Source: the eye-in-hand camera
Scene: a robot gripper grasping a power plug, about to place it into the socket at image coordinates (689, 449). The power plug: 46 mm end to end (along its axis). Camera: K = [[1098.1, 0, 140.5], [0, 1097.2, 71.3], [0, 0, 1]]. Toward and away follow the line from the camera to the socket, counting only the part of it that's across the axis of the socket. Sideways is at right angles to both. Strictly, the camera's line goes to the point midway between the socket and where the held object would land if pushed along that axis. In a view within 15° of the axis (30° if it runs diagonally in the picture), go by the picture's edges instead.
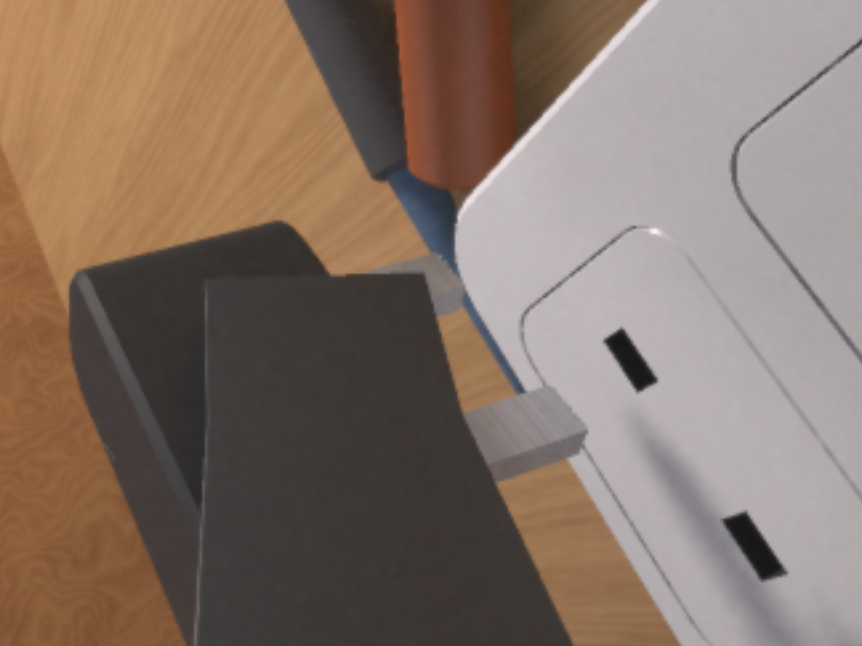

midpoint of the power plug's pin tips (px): (505, 344)
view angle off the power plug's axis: 58°
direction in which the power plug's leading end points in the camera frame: [0.93, -0.18, 0.31]
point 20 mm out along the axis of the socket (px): (553, 522)
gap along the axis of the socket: 13.4 mm
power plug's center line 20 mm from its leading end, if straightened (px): (362, 408)
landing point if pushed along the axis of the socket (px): (592, 304)
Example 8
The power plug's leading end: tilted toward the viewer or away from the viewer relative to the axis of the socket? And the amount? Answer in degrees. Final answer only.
0°
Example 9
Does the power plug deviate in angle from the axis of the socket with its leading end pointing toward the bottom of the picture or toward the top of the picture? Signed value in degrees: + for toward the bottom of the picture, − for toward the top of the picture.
6
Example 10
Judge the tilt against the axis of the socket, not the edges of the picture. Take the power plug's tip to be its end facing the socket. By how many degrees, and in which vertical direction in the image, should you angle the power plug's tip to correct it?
6° up
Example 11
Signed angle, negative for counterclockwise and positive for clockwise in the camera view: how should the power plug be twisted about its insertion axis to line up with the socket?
24°
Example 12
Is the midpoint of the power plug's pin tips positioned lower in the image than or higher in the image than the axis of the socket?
higher
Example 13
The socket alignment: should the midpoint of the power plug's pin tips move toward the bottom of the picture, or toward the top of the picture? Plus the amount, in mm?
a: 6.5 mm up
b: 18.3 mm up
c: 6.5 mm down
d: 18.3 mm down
d
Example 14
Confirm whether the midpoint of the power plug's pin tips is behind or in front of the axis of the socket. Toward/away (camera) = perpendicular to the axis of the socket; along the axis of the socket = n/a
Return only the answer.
behind
